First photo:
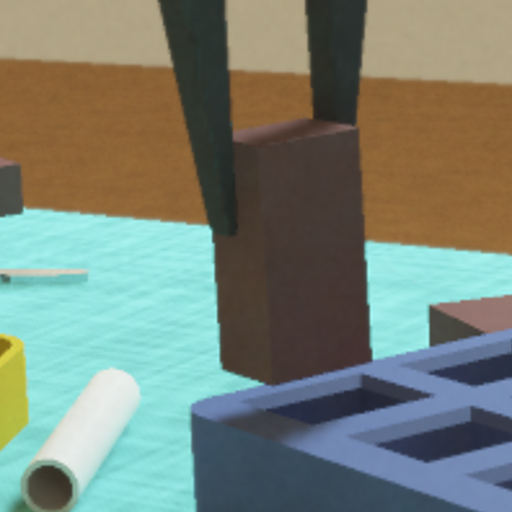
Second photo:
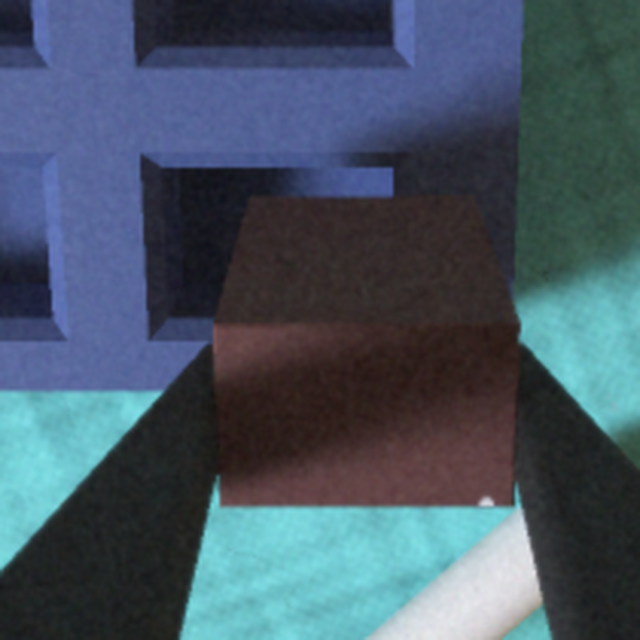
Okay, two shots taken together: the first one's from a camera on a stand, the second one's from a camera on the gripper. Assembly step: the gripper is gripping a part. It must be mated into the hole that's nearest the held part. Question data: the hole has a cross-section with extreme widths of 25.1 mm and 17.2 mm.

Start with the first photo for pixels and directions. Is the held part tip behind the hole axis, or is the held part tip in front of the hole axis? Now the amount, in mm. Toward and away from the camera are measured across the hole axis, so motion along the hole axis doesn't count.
6 mm in front
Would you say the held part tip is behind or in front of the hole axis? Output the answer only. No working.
In front
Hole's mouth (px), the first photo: (337, 398)
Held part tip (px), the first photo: (296, 366)
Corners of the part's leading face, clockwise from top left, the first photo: (220, 370), (319, 347), (372, 362), (272, 387)
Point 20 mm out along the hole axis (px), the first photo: (331, 292)
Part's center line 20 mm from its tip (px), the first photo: (289, 259)
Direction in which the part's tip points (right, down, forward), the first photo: [0.08, 0.99, 0.10]
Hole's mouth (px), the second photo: (278, 248)
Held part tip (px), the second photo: (362, 266)
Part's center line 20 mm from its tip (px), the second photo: (363, 324)
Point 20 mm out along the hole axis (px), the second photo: (266, 301)
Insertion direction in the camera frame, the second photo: [0.00, -0.31, 0.95]
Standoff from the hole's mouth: 8 mm
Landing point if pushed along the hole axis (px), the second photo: (362, 247)
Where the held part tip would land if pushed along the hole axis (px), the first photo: (298, 407)
